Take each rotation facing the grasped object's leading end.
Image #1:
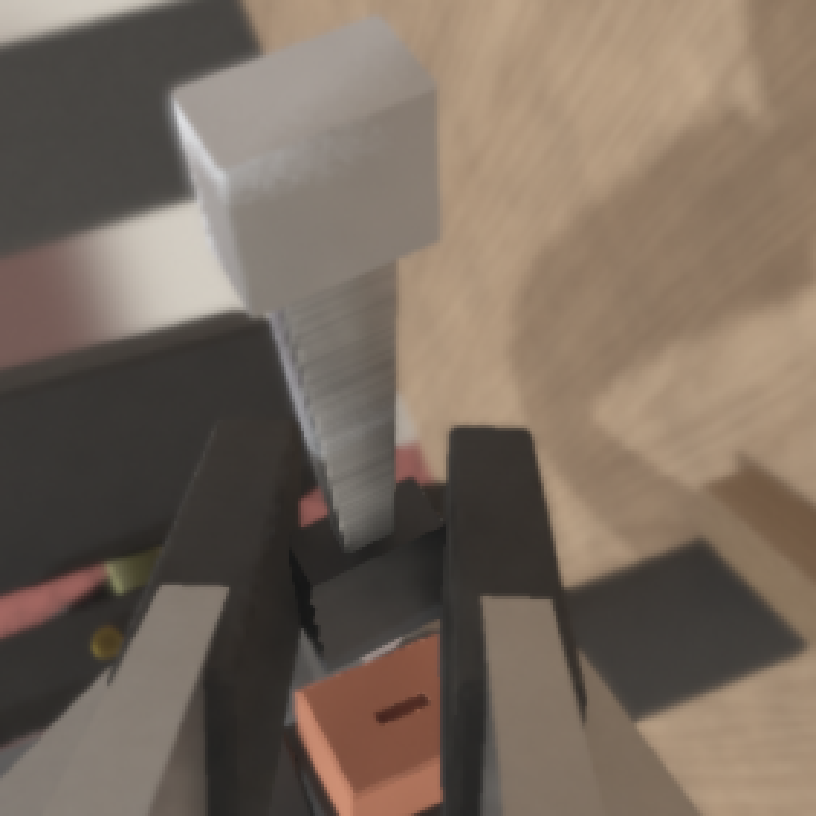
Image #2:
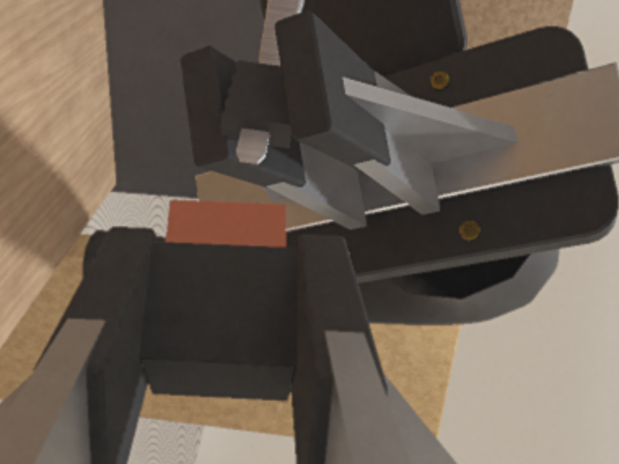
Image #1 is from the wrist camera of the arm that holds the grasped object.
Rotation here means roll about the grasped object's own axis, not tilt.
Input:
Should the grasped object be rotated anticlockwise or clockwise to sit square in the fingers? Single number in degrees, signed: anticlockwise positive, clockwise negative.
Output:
+29
